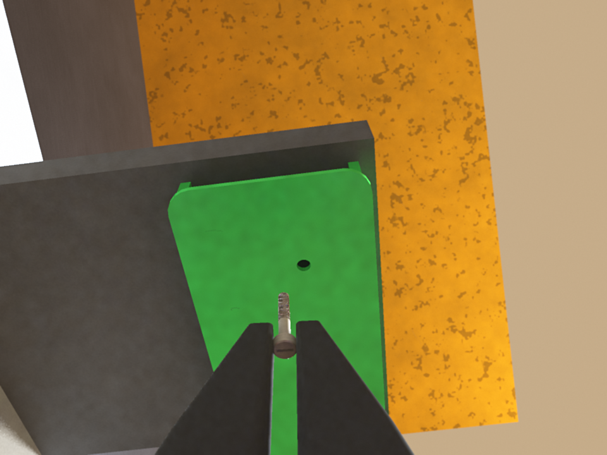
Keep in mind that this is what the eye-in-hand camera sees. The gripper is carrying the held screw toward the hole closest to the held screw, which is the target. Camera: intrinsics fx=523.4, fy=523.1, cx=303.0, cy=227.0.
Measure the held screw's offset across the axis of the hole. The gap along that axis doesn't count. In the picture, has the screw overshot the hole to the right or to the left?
It has overshot to the left.

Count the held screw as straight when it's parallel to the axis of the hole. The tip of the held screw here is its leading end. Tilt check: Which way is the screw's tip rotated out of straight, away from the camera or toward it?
The tip is rotated 3° away from the camera.

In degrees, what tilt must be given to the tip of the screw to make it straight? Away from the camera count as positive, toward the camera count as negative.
-3°
